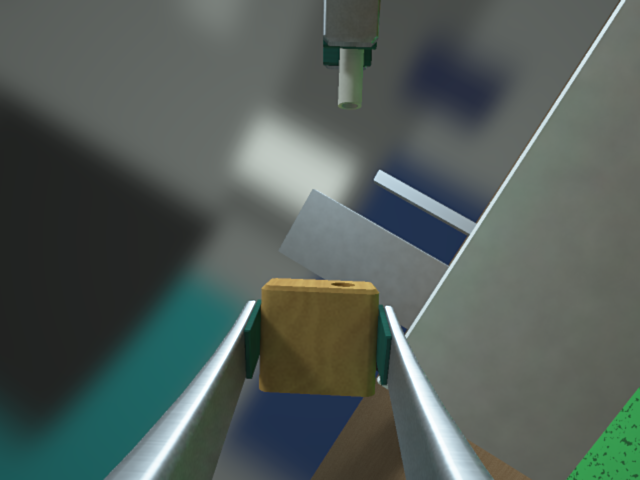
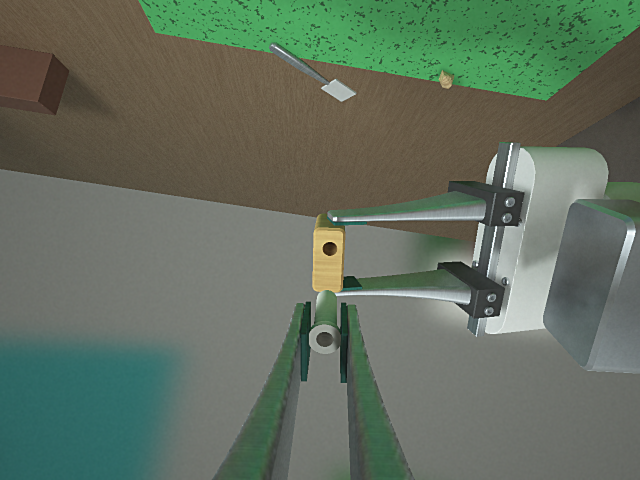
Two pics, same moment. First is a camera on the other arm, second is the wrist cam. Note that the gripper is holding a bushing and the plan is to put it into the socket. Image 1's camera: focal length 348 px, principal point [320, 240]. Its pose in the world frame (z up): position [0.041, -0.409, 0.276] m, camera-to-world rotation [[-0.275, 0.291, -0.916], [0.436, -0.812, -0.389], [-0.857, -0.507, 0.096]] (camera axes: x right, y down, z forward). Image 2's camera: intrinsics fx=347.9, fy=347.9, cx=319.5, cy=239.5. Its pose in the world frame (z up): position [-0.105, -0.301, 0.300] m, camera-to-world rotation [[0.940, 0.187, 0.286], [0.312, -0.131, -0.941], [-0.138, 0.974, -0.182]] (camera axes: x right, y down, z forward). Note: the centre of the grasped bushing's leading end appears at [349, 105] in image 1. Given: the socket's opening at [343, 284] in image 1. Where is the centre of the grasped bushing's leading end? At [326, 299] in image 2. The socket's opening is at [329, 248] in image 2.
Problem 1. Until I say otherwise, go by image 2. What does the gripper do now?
It's lined up and straight, so slide it straight in.
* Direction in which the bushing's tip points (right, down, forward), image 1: [-0.04, 1.00, 0.05]
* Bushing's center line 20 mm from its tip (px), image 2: [325, 331]
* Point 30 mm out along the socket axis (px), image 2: [328, 273]
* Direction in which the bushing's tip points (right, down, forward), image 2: [0.04, -0.30, 0.95]
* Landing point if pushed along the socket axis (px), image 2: [329, 249]
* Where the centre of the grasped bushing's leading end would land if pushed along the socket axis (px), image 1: [342, 284]

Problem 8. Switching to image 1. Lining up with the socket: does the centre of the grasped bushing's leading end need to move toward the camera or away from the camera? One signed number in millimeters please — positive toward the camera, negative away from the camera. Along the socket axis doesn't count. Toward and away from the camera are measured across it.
0.1
